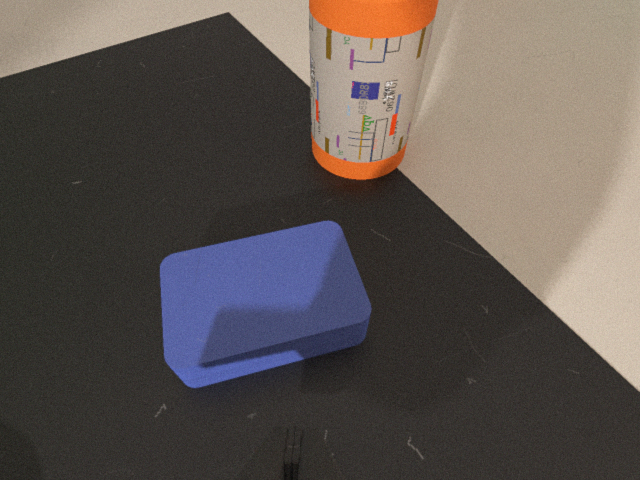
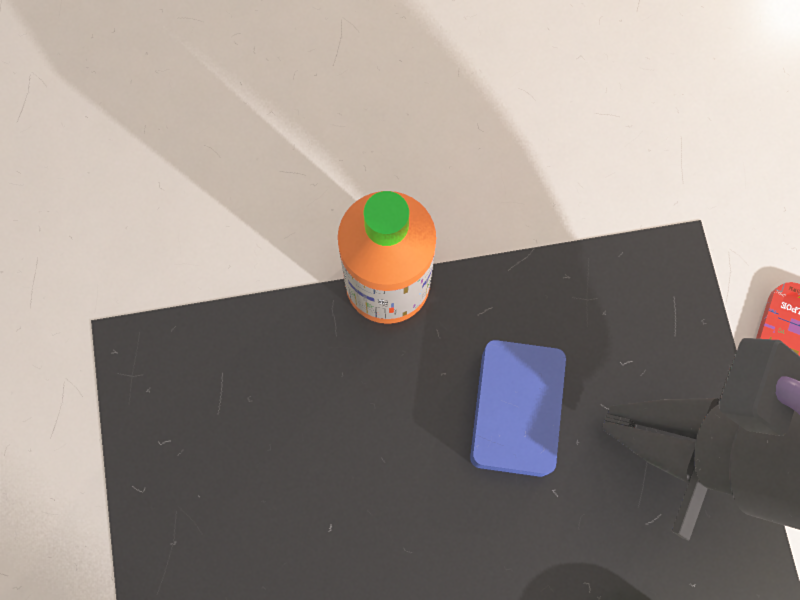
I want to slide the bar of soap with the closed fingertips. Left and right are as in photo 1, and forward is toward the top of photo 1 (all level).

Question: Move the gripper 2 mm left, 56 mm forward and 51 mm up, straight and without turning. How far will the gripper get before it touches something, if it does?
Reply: All the way

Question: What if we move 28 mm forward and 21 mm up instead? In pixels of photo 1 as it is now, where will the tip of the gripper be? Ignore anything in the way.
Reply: (295, 347)
